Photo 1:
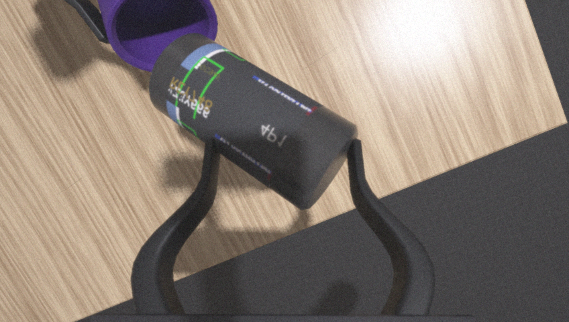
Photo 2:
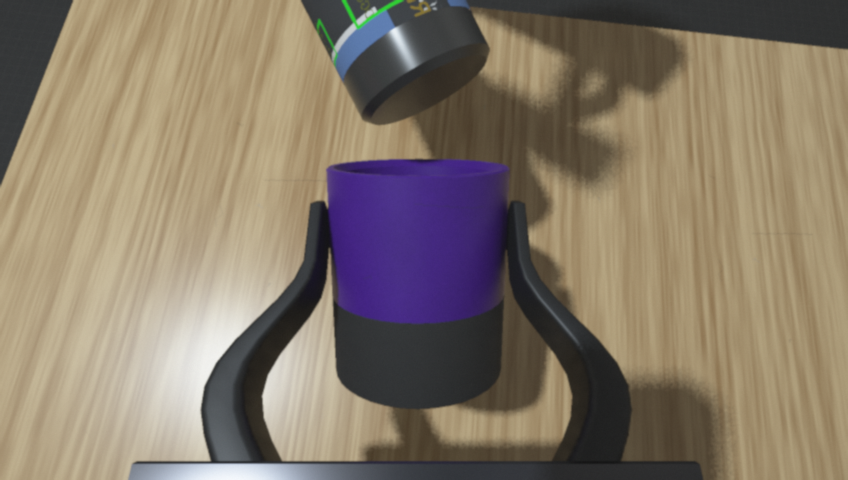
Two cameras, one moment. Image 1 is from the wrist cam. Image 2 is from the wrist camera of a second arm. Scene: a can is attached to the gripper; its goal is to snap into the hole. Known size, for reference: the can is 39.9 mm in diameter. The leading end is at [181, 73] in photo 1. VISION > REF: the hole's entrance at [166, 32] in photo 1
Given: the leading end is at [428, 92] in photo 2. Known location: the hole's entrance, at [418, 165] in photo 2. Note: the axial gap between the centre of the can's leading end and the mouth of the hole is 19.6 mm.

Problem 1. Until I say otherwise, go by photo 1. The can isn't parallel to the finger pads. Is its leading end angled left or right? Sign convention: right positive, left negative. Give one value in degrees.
-54
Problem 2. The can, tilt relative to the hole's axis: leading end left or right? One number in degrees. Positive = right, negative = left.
-30
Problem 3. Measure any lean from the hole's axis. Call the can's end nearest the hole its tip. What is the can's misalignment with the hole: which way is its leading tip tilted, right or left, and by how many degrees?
Left, 30 degrees
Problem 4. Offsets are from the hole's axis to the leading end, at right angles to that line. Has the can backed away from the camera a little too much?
Yes
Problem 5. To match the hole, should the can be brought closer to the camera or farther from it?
Closer
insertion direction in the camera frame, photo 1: [-0.40, -0.82, 0.41]
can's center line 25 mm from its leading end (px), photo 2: [387, 11]
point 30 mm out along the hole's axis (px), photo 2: [417, 49]
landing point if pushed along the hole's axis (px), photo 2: [428, 163]
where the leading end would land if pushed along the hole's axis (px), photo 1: [170, 44]
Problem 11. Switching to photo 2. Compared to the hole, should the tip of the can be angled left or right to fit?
Left.
